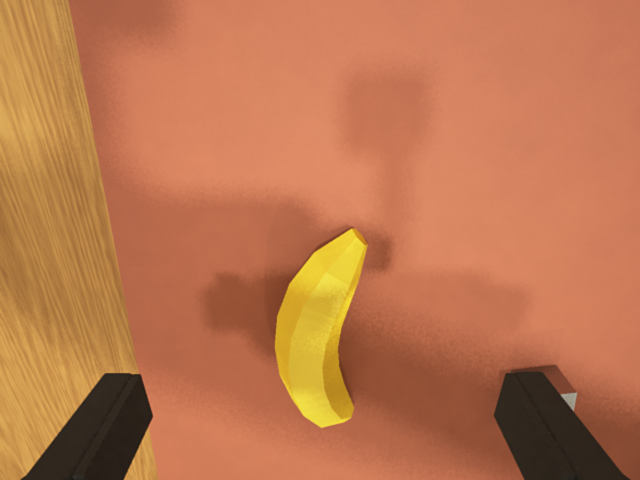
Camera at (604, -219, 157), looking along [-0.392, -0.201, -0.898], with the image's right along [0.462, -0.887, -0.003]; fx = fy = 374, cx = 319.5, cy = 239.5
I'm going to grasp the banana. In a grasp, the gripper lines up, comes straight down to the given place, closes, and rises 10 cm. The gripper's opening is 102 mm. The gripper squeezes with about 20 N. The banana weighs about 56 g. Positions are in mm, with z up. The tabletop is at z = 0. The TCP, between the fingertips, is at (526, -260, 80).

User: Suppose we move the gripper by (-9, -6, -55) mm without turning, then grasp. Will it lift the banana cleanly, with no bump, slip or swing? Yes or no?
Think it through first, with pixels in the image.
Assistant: Open fingertips: (207, 310) and (441, 309)
Their height above the table: 24 mm
Way in: clear.
The fingers overlap it by 2 mm from their tips.
They meet a corner or a slope.
That's too steep for friction to hold.
Answer: No

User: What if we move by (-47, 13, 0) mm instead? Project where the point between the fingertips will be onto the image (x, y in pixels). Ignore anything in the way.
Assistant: (221, 470)

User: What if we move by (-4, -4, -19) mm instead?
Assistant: (327, 360)
